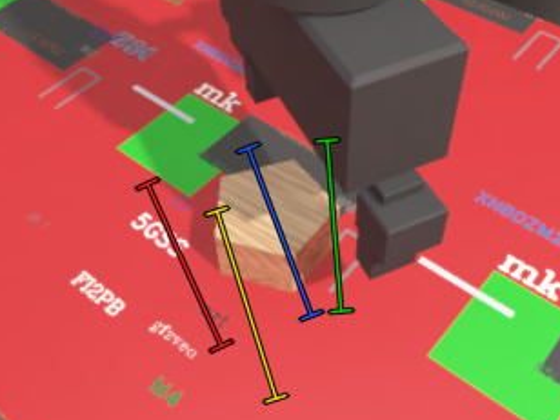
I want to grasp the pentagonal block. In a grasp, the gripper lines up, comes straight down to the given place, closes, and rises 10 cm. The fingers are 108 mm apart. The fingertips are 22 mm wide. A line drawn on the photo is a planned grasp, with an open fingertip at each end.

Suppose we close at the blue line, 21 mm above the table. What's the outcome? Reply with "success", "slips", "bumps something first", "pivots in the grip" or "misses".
success
